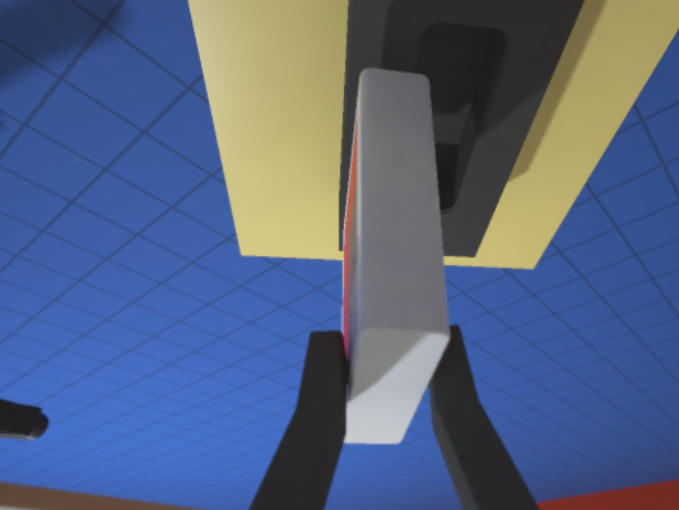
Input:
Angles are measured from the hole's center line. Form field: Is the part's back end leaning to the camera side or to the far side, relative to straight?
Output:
The back end leans 3° to the camera side.
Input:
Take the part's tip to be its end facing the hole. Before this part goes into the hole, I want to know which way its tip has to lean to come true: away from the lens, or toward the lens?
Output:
Toward the lens
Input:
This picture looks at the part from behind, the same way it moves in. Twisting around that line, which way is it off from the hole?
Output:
Clockwise.
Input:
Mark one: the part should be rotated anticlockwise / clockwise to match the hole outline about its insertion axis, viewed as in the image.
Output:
anticlockwise
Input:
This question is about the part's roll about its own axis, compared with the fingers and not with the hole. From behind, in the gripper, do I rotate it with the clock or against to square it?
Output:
against
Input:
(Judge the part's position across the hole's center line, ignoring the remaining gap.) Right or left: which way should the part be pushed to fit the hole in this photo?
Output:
It should be pushed to the right.
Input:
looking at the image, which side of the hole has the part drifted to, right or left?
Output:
left
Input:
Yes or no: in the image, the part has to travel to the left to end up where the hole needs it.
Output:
No
